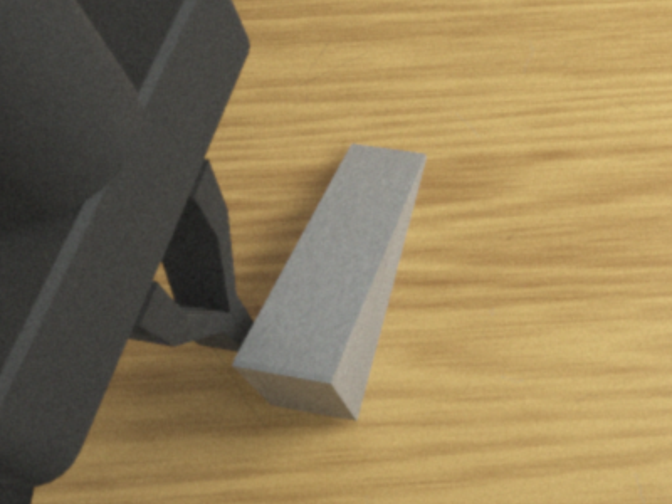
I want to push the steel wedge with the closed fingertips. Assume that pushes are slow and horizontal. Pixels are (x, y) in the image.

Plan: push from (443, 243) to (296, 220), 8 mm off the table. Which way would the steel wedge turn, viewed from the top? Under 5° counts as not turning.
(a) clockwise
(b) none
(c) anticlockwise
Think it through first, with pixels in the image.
In the image, it goes mostly left.
The center of mass is at (335, 294). Projected to the push's height, it's at (339, 302).
The push's line passes above the center of mass.
Pushing left, above the center of mass, turns it counterclockwise.
Answer: c
